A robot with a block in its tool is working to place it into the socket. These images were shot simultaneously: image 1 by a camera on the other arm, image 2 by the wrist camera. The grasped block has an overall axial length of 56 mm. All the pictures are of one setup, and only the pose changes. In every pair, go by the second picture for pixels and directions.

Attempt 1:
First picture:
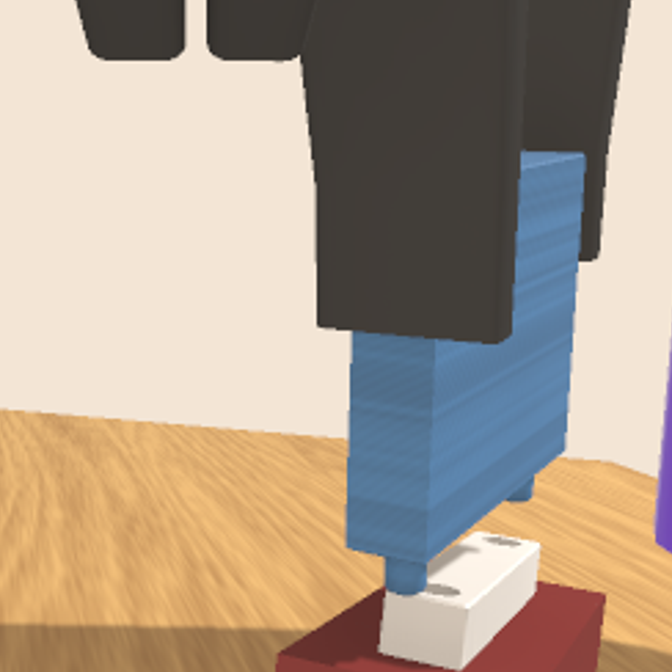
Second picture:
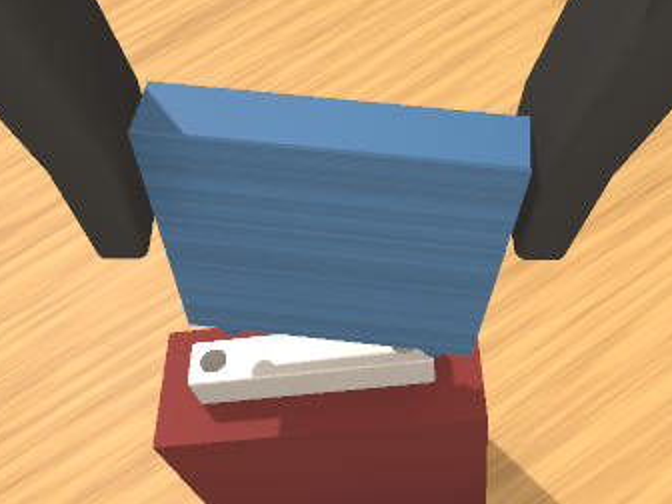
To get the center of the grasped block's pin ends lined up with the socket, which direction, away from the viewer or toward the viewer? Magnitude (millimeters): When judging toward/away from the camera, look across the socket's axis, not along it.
Away, 2.1 mm
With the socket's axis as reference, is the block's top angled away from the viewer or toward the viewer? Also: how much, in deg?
Toward, 5°
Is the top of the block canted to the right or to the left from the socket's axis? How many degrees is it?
Right, 10°
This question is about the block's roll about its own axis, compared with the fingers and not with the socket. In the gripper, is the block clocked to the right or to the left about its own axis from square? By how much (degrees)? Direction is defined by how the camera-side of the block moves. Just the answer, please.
Left, 7°
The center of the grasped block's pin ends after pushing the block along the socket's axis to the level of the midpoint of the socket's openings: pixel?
[336, 348]

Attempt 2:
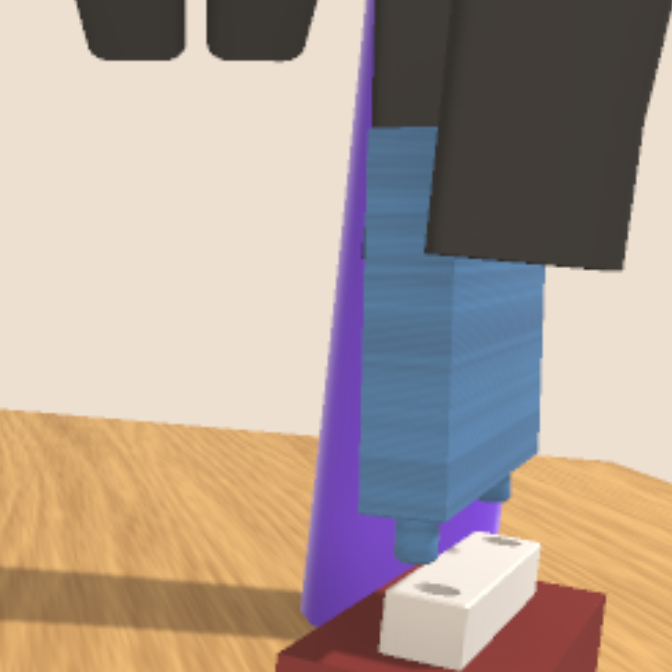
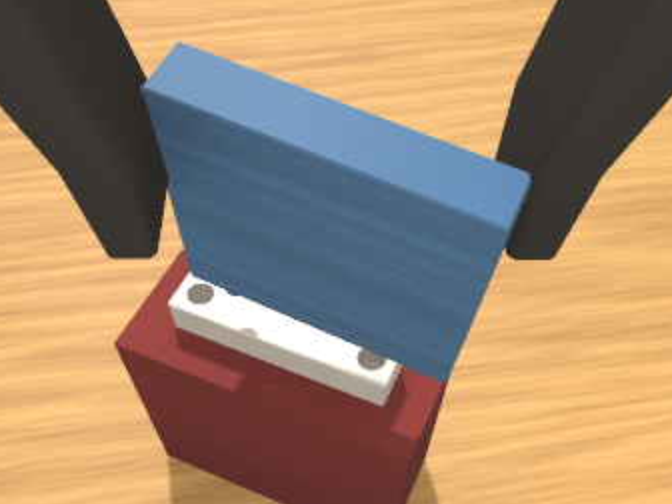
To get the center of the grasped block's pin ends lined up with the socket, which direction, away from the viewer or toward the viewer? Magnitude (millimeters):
Away, 5.5 mm
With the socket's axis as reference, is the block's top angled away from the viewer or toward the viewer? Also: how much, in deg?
Toward, 6°
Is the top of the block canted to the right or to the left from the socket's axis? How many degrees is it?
Right, 1°
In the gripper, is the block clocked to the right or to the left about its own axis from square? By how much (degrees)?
Left, 25°
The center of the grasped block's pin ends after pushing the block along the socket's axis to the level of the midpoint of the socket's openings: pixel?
[326, 343]
